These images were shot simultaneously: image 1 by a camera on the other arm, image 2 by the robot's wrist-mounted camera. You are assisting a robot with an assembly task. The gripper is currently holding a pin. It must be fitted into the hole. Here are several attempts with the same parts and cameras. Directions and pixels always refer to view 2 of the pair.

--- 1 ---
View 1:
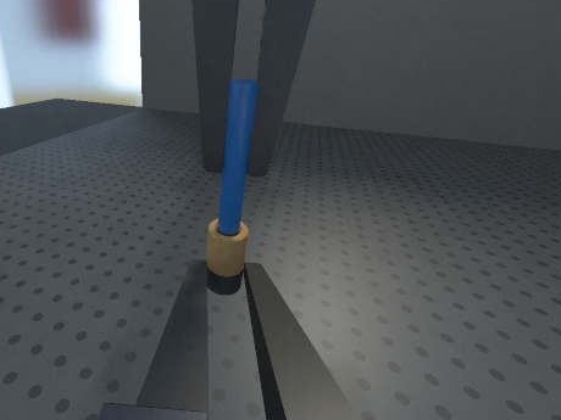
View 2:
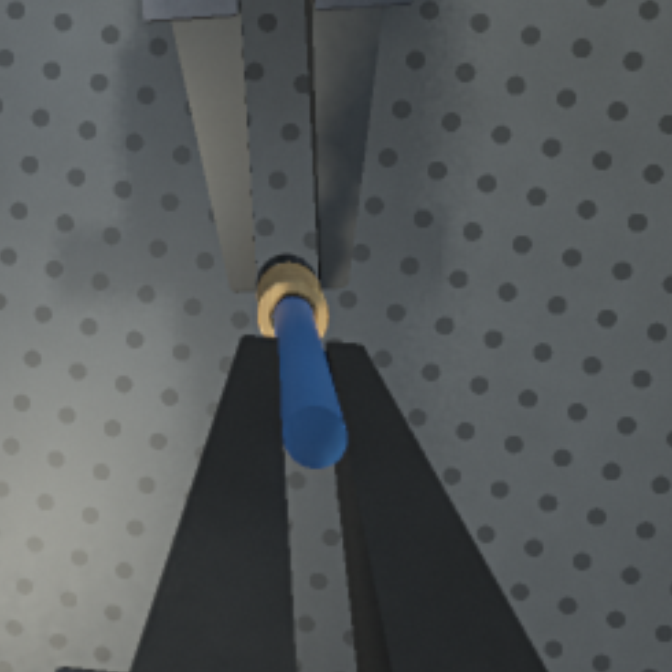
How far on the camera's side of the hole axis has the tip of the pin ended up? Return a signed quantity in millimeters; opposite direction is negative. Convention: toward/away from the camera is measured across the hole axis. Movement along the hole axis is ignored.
-0.1
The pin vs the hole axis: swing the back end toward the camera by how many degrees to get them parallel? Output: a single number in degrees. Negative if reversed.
0
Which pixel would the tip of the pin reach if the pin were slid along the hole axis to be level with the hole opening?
[293, 316]

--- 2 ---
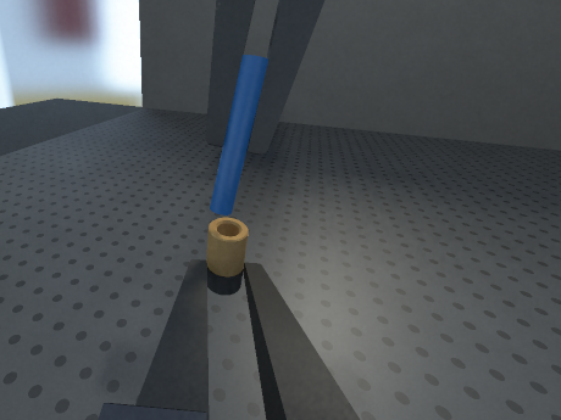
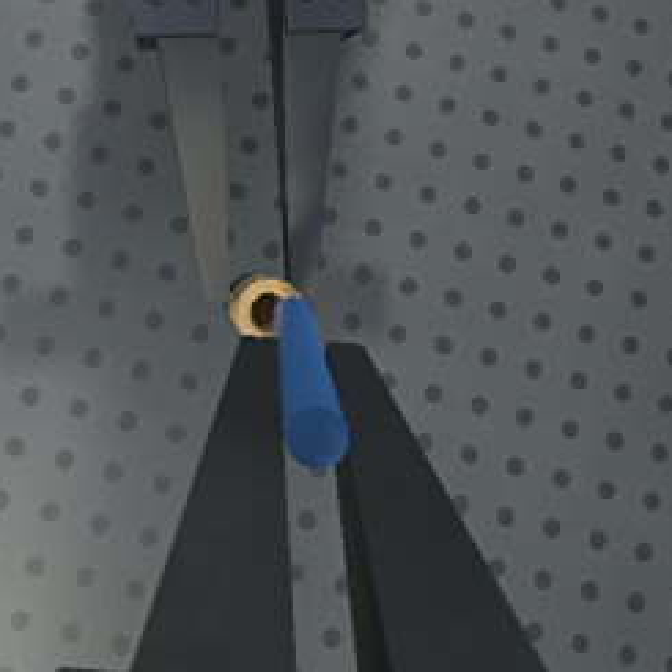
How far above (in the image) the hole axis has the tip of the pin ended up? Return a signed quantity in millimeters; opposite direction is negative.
-0.2
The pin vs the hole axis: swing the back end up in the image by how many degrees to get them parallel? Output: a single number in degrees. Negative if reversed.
11
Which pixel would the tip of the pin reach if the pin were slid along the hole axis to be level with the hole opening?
[285, 313]
